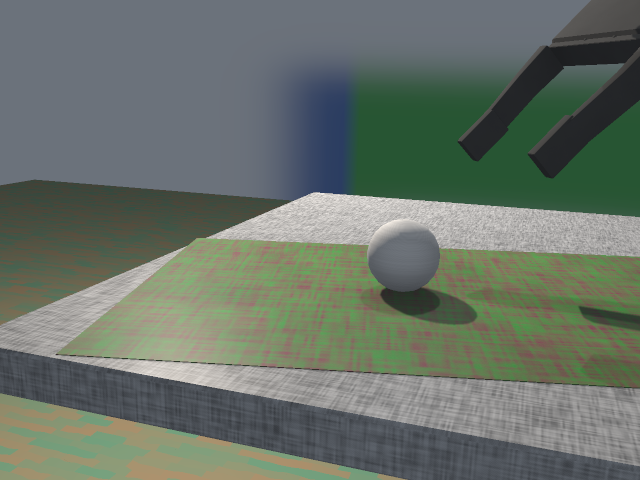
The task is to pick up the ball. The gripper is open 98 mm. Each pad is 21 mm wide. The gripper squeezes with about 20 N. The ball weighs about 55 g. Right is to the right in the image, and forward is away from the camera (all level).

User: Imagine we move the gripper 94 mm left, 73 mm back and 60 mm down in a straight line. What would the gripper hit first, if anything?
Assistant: The ball
